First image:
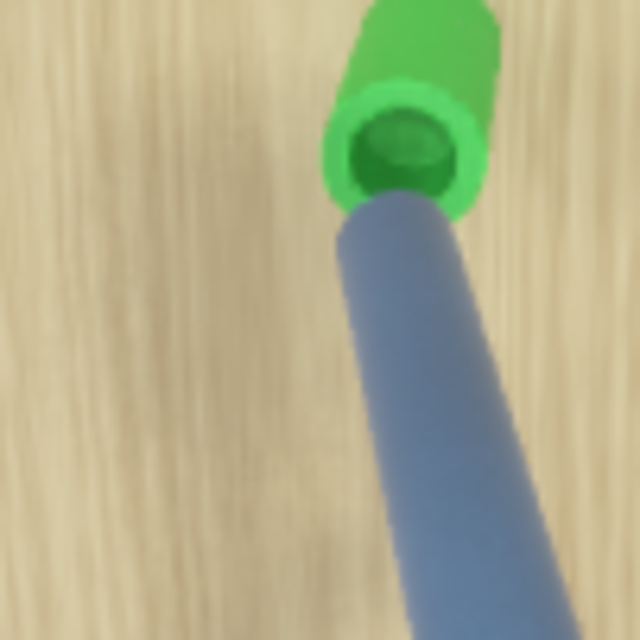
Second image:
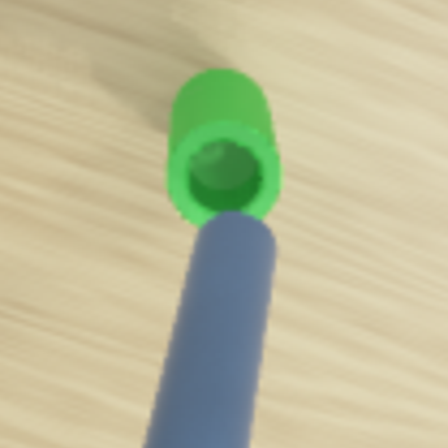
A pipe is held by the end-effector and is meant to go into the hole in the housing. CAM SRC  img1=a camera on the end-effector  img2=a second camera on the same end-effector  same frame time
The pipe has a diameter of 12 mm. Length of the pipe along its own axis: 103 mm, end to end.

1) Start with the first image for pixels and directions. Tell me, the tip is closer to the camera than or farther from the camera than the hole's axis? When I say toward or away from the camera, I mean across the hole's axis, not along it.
Closer
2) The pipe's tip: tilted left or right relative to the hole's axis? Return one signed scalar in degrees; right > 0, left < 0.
-11
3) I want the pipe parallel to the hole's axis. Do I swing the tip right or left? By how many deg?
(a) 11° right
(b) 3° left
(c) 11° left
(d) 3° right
a
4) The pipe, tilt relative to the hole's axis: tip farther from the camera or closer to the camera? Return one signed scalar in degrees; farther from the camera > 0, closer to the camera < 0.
-1
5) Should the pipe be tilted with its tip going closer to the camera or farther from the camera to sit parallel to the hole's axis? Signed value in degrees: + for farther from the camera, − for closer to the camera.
1
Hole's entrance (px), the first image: [402, 161]
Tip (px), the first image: [396, 246]
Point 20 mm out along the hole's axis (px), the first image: [387, 227]
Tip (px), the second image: [235, 249]
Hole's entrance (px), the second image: [224, 178]
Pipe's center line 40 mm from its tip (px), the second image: [205, 401]
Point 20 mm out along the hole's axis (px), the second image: [225, 214]
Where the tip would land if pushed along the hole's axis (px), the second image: [231, 191]
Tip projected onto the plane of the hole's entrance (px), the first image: [417, 145]
